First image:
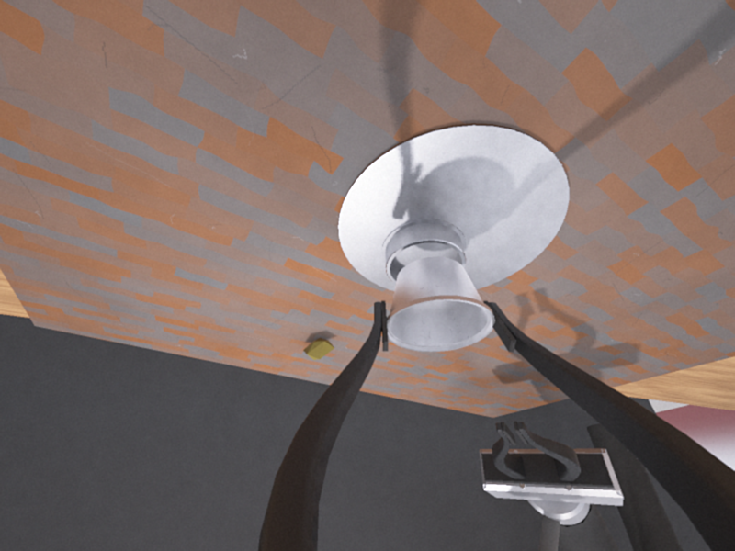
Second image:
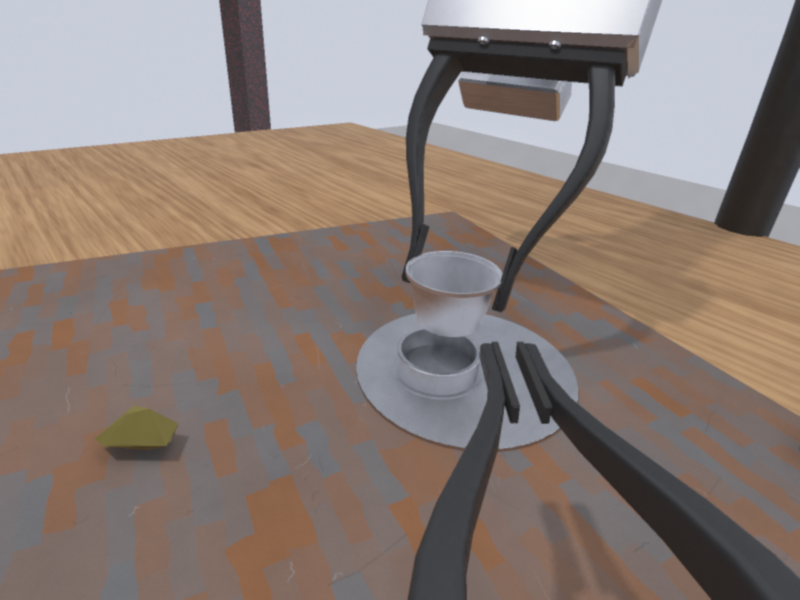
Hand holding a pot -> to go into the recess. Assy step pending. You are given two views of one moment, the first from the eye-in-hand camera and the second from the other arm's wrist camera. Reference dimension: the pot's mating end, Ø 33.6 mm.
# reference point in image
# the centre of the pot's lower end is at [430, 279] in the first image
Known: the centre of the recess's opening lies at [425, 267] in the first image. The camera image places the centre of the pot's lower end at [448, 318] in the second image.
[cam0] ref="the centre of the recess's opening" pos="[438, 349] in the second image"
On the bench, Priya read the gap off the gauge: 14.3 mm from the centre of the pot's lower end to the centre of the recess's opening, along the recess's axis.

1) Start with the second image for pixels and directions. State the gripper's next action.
Shift the pot 3.3 mm left and 7.7 mm closer to the camera. Then push it straight in.

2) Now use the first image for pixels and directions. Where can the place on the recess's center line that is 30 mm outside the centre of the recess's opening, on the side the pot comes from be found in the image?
[431, 315]

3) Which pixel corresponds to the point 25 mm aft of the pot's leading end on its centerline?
[437, 323]

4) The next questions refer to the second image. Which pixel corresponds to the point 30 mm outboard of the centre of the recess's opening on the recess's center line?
[444, 298]

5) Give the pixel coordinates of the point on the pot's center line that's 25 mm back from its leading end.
[453, 275]

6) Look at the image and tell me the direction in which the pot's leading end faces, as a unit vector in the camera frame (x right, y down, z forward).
[-0.05, 0.87, 0.49]

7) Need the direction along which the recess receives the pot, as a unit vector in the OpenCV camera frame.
[-0.05, 0.87, 0.49]

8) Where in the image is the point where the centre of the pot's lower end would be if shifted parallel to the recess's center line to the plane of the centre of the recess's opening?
[446, 341]

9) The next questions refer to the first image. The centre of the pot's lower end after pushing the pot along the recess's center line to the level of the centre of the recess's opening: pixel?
[427, 257]
